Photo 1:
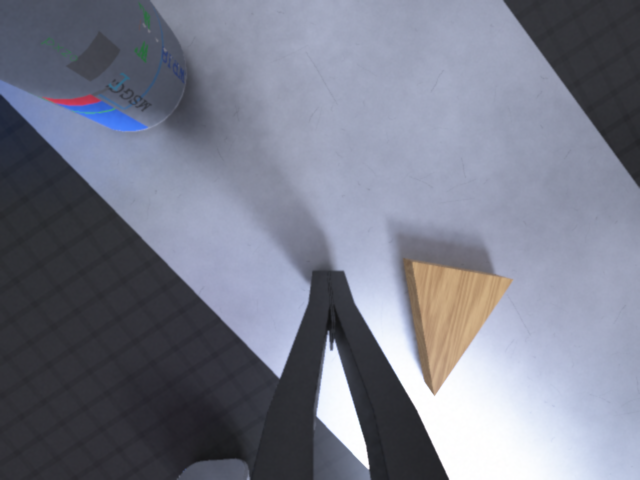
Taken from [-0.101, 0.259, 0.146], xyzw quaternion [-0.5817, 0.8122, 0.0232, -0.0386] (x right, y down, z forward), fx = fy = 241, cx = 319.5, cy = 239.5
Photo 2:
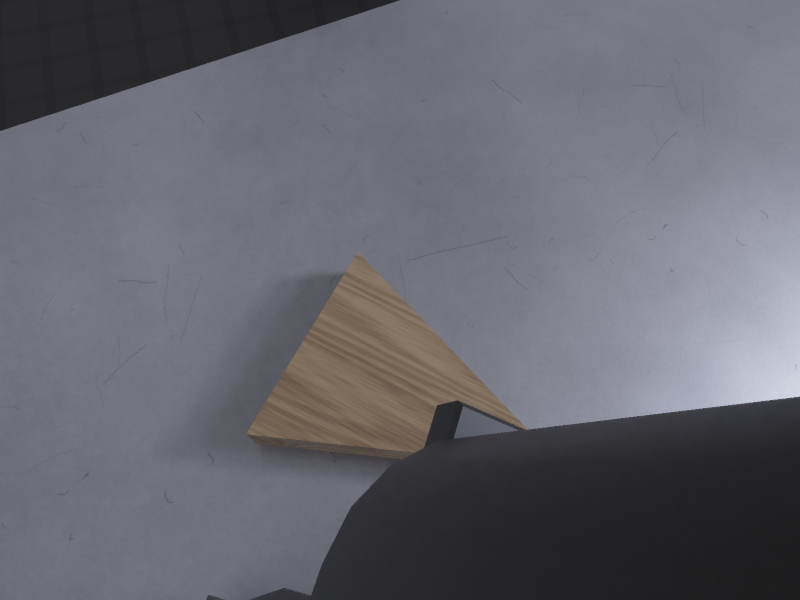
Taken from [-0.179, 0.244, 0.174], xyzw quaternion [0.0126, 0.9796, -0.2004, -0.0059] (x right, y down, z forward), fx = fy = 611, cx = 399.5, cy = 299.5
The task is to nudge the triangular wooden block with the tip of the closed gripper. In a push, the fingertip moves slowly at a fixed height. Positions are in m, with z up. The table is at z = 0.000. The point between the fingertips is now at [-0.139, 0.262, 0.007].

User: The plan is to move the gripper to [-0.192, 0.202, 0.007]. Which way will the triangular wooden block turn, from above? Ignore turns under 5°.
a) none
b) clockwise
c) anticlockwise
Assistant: c

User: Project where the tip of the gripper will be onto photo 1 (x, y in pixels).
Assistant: [449, 332]

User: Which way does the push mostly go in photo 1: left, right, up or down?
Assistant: right

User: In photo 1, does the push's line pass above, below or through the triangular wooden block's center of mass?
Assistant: Below it

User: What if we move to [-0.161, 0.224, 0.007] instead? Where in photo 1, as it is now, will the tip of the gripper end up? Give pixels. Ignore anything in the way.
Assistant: [399, 297]

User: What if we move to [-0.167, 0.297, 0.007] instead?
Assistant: [285, 345]
